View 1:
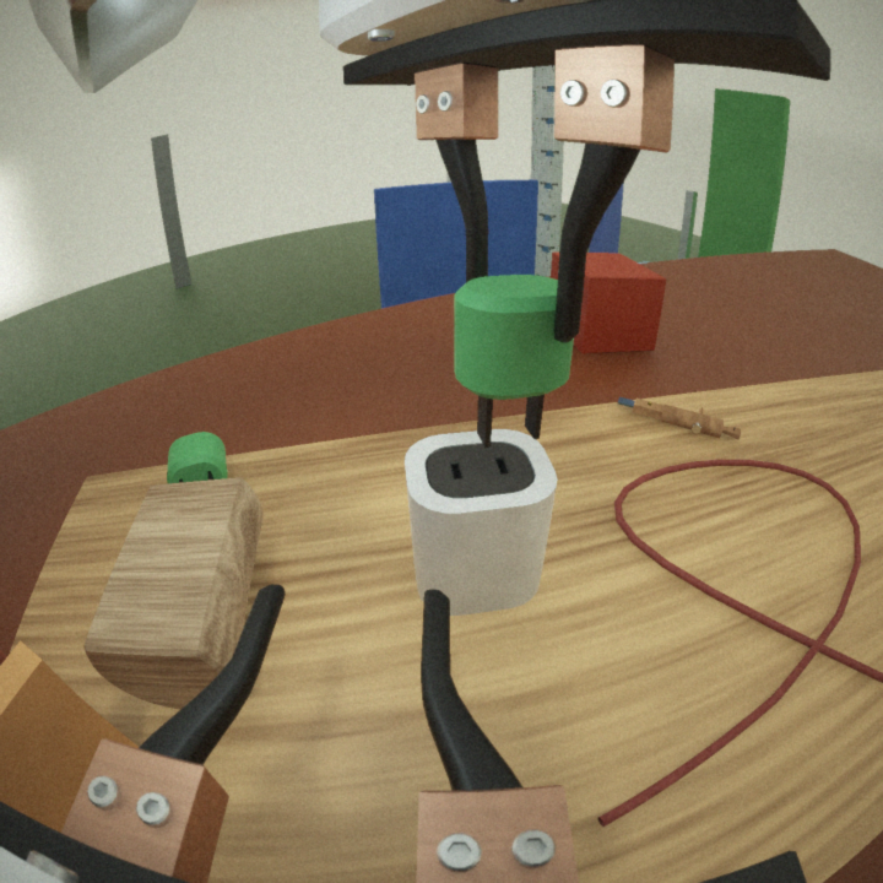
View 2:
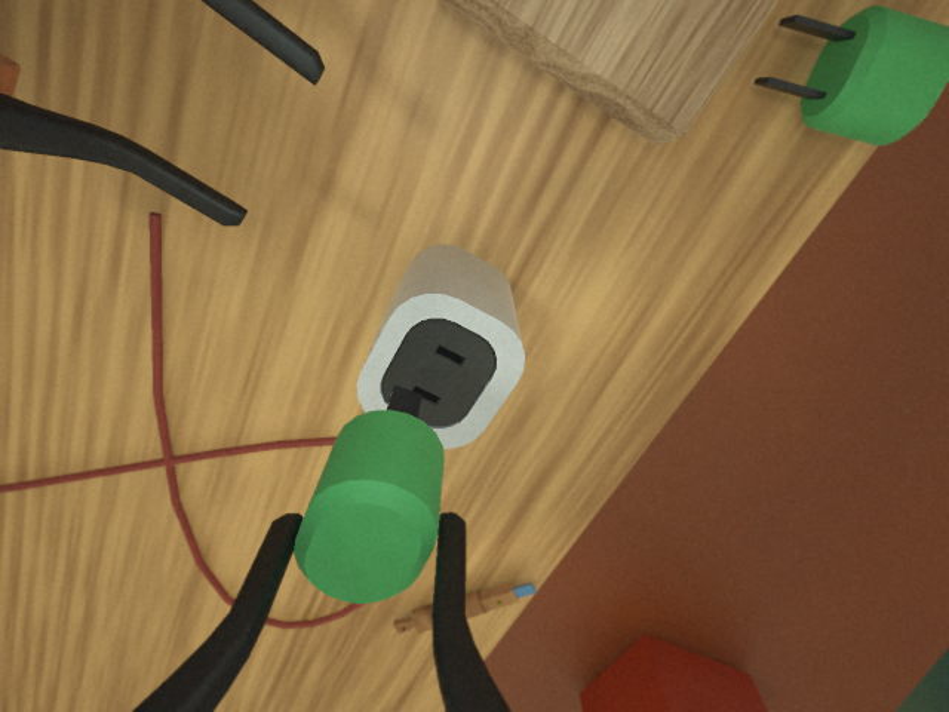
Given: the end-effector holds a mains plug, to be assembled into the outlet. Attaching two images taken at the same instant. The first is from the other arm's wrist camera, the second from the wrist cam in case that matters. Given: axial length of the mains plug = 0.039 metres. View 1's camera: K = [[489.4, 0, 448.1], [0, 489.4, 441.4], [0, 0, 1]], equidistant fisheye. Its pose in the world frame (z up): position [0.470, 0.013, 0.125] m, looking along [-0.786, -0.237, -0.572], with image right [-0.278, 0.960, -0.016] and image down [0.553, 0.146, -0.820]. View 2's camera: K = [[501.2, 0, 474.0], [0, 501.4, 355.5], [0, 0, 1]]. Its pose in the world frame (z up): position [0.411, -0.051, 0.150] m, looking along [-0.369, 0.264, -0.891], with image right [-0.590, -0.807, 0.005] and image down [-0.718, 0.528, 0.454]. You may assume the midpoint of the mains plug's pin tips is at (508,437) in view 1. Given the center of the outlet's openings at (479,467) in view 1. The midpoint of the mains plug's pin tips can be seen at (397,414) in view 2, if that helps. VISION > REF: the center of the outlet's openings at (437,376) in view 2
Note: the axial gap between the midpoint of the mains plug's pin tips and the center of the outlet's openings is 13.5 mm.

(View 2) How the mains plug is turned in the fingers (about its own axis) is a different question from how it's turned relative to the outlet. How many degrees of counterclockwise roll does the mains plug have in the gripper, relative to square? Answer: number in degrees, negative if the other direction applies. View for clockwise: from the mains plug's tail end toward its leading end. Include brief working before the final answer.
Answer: Across its leading end, its midline runs from (384,409) to (411,419)
Square in the fingers, that would run from (383,414) to (412,414)
So it's rolled about 23° clockwise
Final answer: -23

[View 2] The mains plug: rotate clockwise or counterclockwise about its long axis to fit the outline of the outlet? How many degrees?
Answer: Clockwise, 6°

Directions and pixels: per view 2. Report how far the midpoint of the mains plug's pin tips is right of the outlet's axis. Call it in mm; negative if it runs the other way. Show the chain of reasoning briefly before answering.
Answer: Leading end at (397,414), outlet at (437,376)
Gap along the axis ≈ 13.5 mm
Pushed straight in, it lands at (405,383)
Its miss has a component of 31.1 px left
Scale that way ≈ 4.12 px/mm
Offset = 31.1 / 4.12 = 7.5 mm
Final answer: -7.5

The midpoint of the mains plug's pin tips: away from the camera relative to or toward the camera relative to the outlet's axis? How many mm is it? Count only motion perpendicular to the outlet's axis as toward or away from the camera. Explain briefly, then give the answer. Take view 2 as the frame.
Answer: View 2: leading end at (397,414), outlet at (437,376)
View 1: leading end at (508,437), outlet at (479,467)
Let g be the gap along the axis, d the offset away from view 2's camera, and s the offset to the right in view 2
s ≈ -7.5 mm
In view 2 it looks 9.3 mm out along the axis: 0.49 g + 0.87 d + 0.05 s = 9.3
In view 1 it looks 7.7 mm out along the axis: 0.79 g + 0.31 d + 0.53 s = 7.7
Solving: g = 13.4 mm, d = 3.6 mm
Final answer: Away, 3.6 mm
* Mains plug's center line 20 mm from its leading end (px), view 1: (513,364)
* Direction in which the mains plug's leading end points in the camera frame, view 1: [0.01, 0.82, 0.58]
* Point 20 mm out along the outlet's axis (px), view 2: (432,423)
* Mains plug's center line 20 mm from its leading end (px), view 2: (382,474)
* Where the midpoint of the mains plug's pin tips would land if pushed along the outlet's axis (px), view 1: (505,479)

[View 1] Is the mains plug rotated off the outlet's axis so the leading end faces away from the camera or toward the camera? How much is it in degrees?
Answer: 0°
